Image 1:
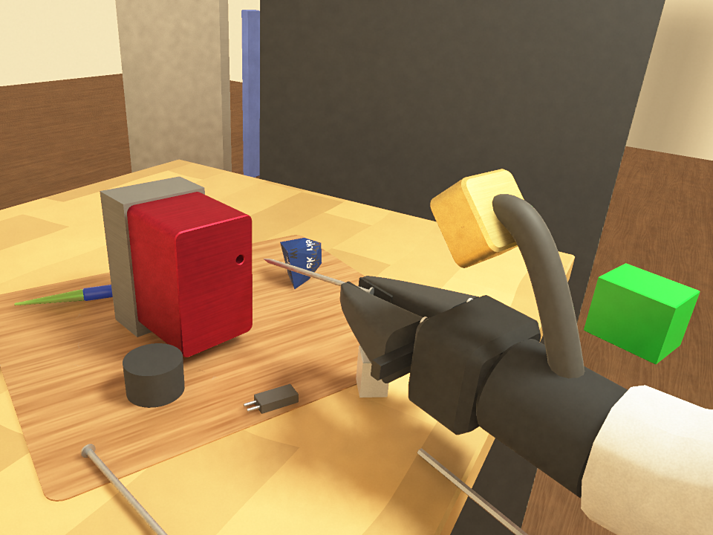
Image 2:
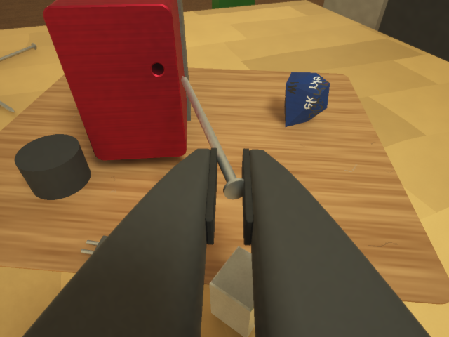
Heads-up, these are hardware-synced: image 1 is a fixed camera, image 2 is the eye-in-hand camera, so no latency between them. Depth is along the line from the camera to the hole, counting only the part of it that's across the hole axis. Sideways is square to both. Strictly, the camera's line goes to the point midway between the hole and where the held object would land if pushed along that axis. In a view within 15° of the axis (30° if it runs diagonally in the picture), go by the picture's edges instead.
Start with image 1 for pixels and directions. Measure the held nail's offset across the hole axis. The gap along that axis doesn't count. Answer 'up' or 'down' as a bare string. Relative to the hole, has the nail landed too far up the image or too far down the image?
up
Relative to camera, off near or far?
Far
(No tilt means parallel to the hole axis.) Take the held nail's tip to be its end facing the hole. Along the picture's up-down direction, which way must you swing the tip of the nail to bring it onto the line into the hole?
Upward
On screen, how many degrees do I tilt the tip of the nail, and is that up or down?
8°, up
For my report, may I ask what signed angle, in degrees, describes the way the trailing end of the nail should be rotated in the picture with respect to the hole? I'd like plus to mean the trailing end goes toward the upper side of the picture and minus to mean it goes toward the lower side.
-8°
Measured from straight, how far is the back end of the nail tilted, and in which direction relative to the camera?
9°, away from the camera
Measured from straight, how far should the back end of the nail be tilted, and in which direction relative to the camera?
9°, toward the camera
